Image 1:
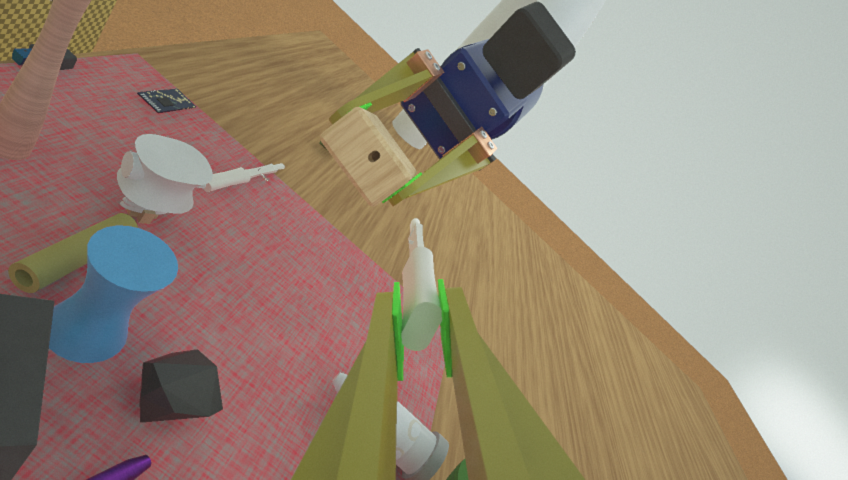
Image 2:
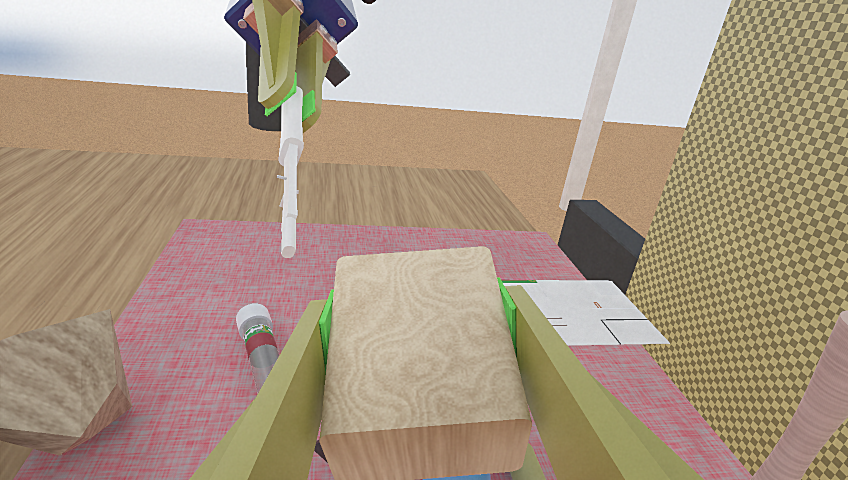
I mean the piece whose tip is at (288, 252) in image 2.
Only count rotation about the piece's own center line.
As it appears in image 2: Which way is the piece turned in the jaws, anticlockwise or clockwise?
anticlockwise
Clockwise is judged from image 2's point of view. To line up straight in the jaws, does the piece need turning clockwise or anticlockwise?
clockwise
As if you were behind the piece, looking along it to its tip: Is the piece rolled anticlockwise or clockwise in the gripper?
clockwise
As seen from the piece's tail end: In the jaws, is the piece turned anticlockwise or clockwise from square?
clockwise
